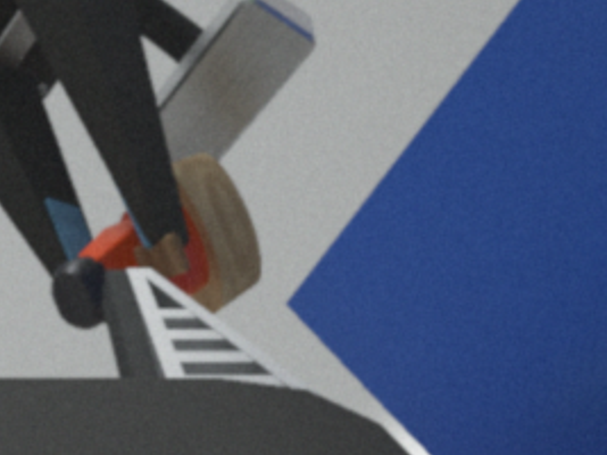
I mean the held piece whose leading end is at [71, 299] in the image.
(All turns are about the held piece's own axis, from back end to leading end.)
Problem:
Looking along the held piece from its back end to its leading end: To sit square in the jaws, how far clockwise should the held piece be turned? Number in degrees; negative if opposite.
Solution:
+24
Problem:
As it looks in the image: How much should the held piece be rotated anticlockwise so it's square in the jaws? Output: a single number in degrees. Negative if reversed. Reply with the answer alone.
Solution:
+24
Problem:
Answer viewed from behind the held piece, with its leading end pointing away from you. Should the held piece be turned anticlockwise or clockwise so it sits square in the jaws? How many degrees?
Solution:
Clockwise, 24 deg
